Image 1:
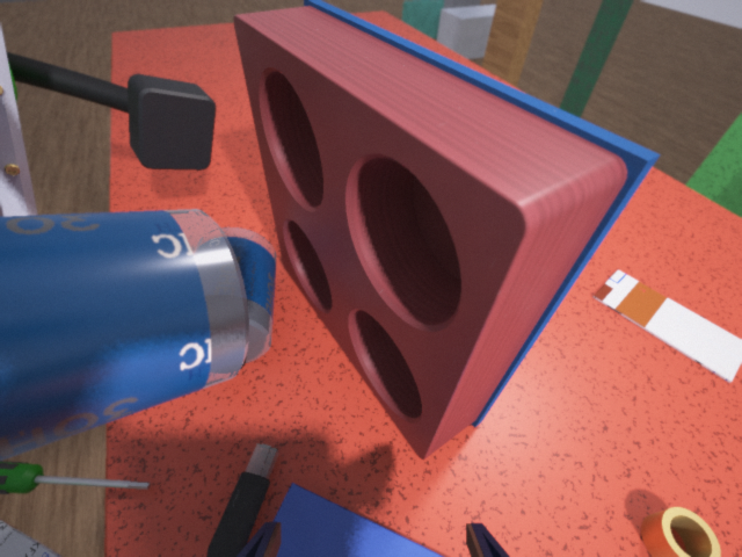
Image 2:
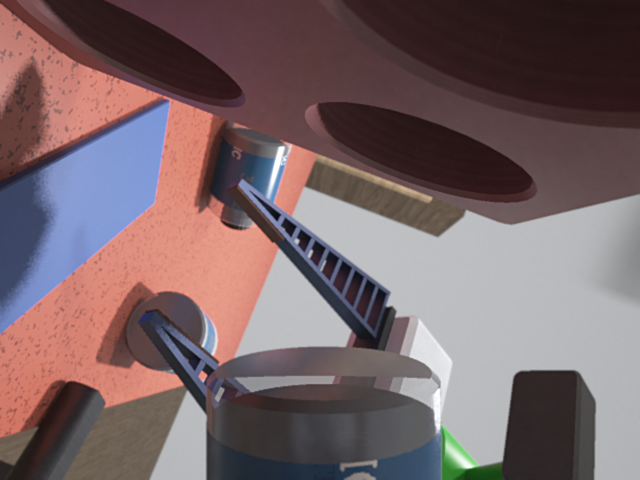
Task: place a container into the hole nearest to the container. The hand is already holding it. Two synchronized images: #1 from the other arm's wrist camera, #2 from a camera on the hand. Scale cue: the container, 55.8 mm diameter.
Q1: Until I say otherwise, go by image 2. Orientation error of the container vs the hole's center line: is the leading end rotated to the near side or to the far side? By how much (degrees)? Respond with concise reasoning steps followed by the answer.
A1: If it were straight, the container would be seen about 100° from end-on
It's seen about 104° from end-on
Its tail end leans 104 - 100 = 4° to the far side, so its leading end points to the near side
Answer: 4° to the near side

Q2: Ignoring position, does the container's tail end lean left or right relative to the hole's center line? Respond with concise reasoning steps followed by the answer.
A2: Leading end at (323, 367)
20 mm back along its center line: (323, 450)
If it were straight, that would be at (293, 446)
The difference has a component of 29.4 px right
At about 4.16 px/mm, that's 29.4 / 4.16 = 7.1 mm
Its tail end leans asin(7.1 / 20) = 21° that way, so its leading end points left
Answer: right

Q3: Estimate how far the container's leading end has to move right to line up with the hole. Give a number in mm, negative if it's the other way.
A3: 3.0

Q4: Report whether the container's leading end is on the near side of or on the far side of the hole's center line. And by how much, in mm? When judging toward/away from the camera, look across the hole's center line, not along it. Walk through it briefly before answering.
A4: Image 2: leading end at (323, 367), hole at (415, 158)
Image 1: leading end at (213, 294), hole at (394, 248)
Let g be the gap along the axis, d the offset away from image 2's camera, and s the offset to the right in image 2
s ≈ -3.0 mm
In image 2 it looks 54.4 mm out along the axis: 0.97 g + 0.25 d = 54.4
In image 1 it looks -10.9 mm across the axis (down is positive): 0.73 d - 0.69 s = -10.9
Solving: g = 60.7 mm, d = -17.8 mm
Answer: 17.8 mm to the near side
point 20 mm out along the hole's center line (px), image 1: (346, 270)
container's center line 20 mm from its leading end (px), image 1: (144, 308)
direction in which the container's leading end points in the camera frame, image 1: [0.73, -0.17, 0.66]
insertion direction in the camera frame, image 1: [0.83, -0.40, 0.40]
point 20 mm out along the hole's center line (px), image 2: (390, 224)
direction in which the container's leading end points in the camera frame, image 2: [0.00, -1.00, 0.00]
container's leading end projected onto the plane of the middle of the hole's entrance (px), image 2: (411, 136)
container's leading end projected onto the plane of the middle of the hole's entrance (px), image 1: (367, 230)
